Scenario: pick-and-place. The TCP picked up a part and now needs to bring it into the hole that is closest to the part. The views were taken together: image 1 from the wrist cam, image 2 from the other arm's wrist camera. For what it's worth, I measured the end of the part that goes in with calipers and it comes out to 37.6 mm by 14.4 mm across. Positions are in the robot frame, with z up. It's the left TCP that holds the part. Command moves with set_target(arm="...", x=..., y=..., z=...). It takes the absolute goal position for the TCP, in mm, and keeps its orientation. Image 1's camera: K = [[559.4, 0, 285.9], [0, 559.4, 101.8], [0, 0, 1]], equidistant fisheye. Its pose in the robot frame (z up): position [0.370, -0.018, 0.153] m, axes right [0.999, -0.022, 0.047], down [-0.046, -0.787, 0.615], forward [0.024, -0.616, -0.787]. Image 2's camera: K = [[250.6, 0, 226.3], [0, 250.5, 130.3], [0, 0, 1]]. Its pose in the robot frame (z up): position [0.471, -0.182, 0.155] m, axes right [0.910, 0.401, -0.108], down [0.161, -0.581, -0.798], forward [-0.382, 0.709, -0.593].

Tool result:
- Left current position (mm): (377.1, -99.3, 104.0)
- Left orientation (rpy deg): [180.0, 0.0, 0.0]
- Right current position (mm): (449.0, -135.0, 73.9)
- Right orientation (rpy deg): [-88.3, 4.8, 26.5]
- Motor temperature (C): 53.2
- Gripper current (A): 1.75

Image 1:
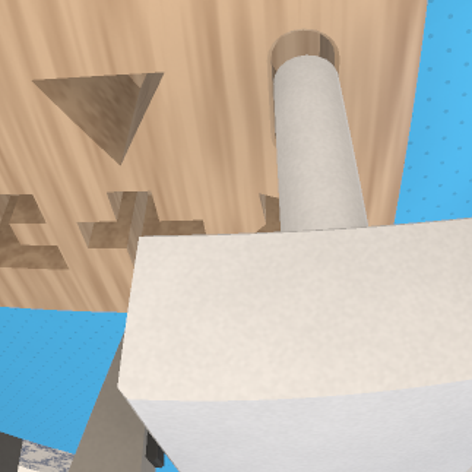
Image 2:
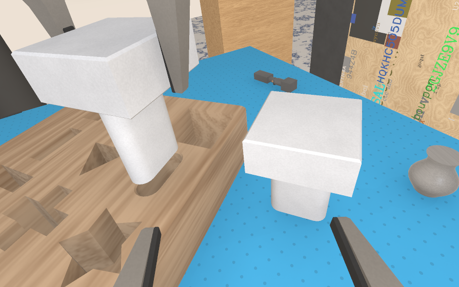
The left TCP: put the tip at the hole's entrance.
set_target(arm="left", x=377.1, y=-99.3, z=96.3)

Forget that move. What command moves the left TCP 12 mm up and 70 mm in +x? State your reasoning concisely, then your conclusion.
Now at (377.1, -99.3, 104.0)
Move by (70.0, 0.0, 12.0)
x: 377.1 + 70.0 = 447.1
y: -99.3 + 0.0 = -99.3
z: 104.0 + 12.0 = 116.0
Answer: set_target(arm="left", x=447.1, y=-99.3, z=116.0)
